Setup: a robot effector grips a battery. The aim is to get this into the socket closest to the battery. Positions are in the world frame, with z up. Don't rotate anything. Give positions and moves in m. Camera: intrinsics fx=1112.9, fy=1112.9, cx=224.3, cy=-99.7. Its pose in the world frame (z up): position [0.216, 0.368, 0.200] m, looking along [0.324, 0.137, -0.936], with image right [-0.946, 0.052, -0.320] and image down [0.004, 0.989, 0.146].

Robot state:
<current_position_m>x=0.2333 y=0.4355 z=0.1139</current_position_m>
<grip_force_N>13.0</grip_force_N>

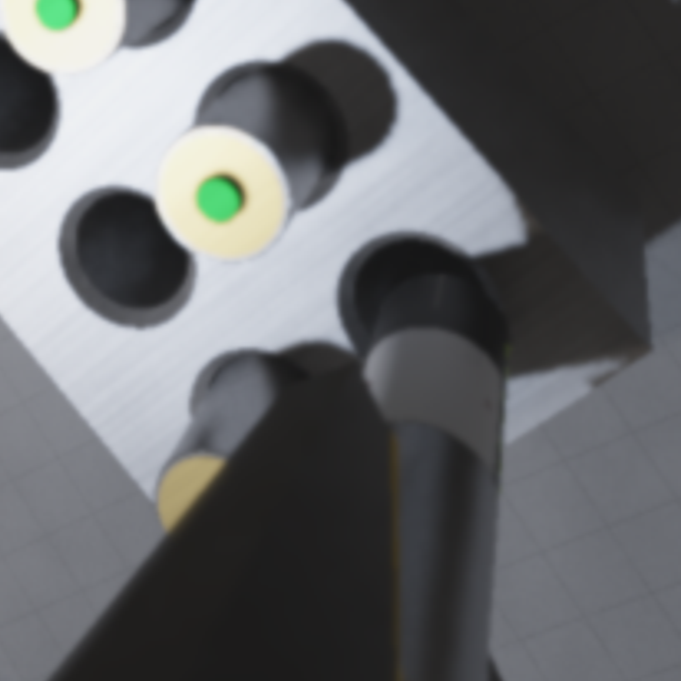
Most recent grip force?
13.0 N
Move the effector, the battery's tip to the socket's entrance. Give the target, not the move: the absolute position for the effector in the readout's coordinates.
x=0.2362 y=0.4337 z=0.1132
